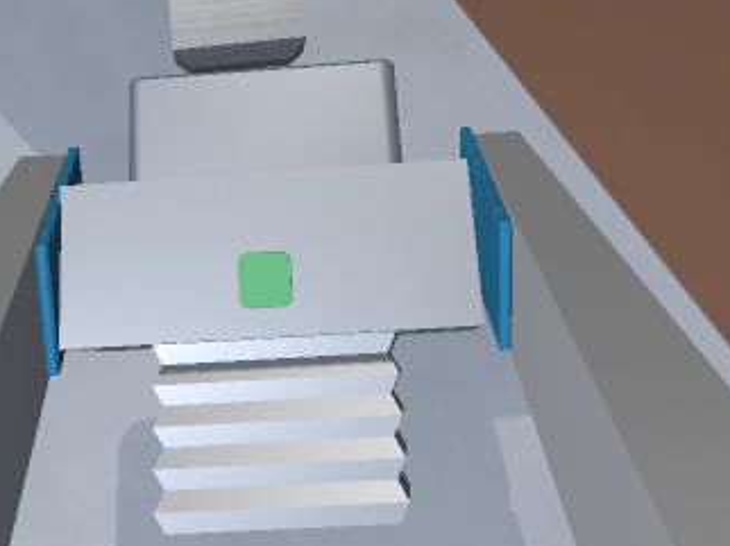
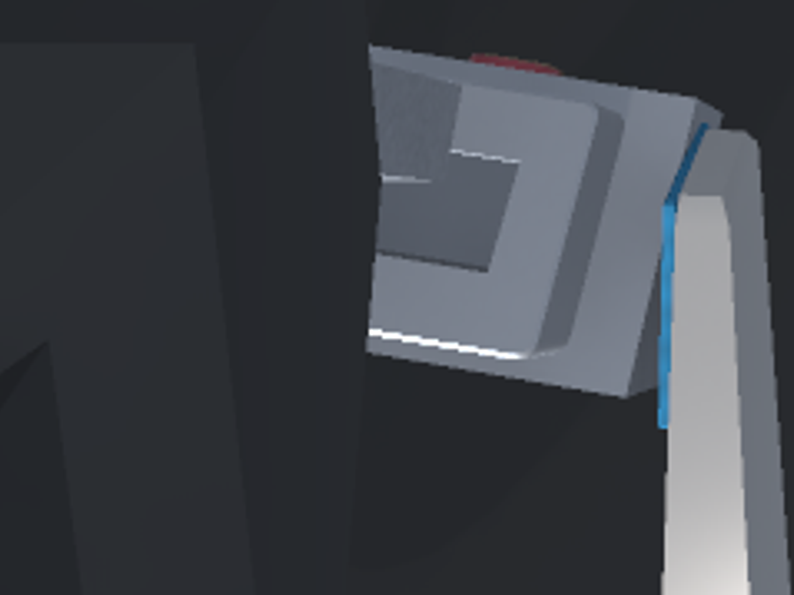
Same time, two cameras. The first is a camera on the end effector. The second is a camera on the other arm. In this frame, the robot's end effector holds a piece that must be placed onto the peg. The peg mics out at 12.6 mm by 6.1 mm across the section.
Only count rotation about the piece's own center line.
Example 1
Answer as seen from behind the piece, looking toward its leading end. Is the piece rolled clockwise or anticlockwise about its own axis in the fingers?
Anticlockwise
